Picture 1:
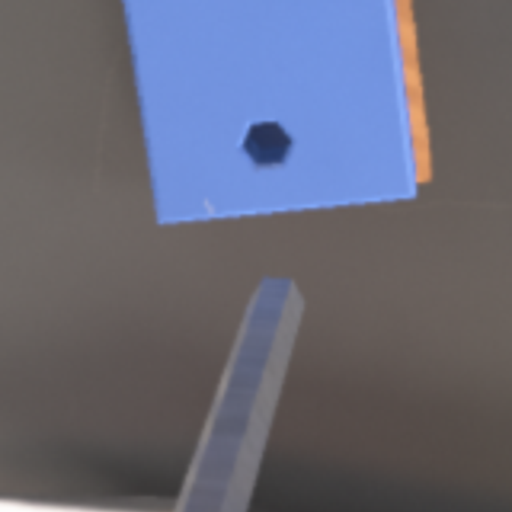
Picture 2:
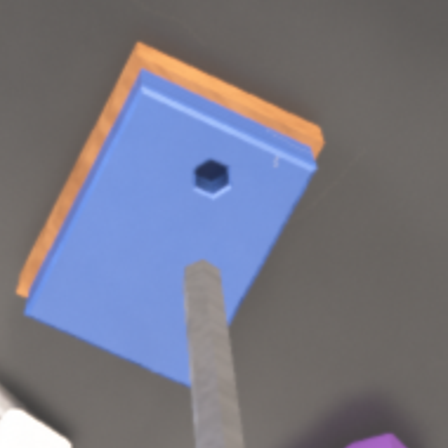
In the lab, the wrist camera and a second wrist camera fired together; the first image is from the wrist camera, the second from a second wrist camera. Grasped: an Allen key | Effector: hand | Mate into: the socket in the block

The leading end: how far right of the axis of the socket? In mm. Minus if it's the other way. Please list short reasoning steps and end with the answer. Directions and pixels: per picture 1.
Leading end at (278, 299), socket at (266, 144)
Gap along the axis ≈ 38.3 mm
Pushed straight in, it lands at (302, 153)
Its miss has a component of 37.3 px right
Scale that way ≈ 9.38 px/mm
Offset = 37.3 / 9.38 = 4.0 mm
Answer: 4.0

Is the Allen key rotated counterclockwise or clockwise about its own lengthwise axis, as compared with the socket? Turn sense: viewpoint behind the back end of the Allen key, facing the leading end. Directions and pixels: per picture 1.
clockwise

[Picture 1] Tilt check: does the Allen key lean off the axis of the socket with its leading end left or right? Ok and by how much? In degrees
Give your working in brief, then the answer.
Leading end at (278, 299)
30 mm back along its center line: (228, 455)
If it were straight, that would be at (249, 468)
The difference has a component of 23.7 px left
At about 13.88 px/mm, that's 23.7 / 13.88 = 1.7 mm
Its back end leans asin(1.7 / 30) = 3° that way, so its leading end points right
Answer: right, 3°
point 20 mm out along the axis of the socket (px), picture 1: (251, 212)
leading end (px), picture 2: (201, 275)
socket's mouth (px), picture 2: (211, 178)
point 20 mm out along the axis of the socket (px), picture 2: (217, 235)
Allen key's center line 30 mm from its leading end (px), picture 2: (217, 425)
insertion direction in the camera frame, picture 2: [0.01, -0.28, 0.96]
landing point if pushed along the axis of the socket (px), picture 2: (193, 159)

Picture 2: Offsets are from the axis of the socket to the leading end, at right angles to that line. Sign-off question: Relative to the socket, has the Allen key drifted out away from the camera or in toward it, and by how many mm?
In toward the camera, 3.1 mm

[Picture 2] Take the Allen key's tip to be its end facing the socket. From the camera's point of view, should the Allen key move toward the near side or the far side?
Toward the far side.
